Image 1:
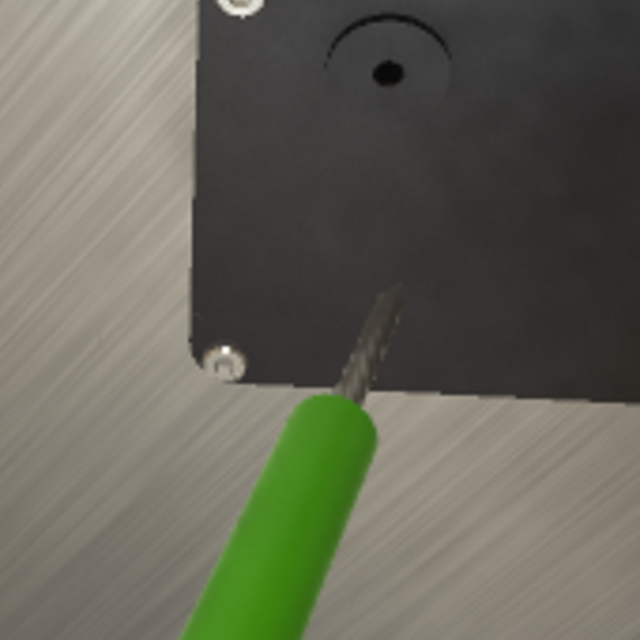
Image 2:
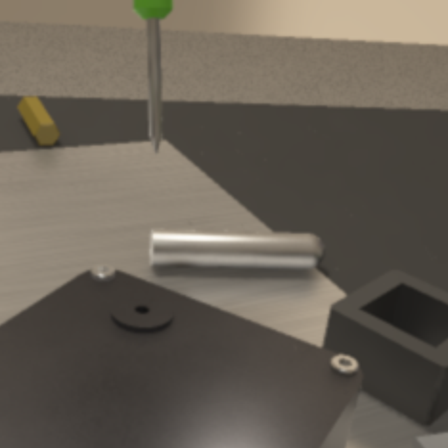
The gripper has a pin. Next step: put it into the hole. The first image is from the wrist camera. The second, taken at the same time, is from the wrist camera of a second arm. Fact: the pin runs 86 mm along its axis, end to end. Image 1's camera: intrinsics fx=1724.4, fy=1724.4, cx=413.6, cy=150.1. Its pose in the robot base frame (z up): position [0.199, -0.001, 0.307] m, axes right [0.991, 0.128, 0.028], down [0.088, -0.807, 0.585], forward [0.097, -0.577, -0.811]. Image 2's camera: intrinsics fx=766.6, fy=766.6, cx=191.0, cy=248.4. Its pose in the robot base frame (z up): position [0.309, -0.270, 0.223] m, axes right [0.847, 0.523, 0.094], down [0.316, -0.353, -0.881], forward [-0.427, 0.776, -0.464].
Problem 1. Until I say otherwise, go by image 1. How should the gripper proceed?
Tilt the pin's rear end 12 degrees right and 14 degrees farther from the camera, pivoting on its tip. Move the pin 1 mm left. Then slide it straight in.
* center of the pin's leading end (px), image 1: [399, 284]
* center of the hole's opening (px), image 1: [388, 74]
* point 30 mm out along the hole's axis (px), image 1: [392, 212]
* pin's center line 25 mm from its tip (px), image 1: [349, 395]
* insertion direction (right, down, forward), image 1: [-0.03, -0.58, 0.81]
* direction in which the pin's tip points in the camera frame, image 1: [0.19, -0.37, 0.91]
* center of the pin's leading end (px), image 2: [156, 153]
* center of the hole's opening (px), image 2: [142, 309]
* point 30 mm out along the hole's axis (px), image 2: [150, 205]
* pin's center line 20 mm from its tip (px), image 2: [154, 66]
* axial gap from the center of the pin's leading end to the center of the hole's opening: 43 mm
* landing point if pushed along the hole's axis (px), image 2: [144, 309]
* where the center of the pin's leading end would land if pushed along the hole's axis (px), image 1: [392, 73]
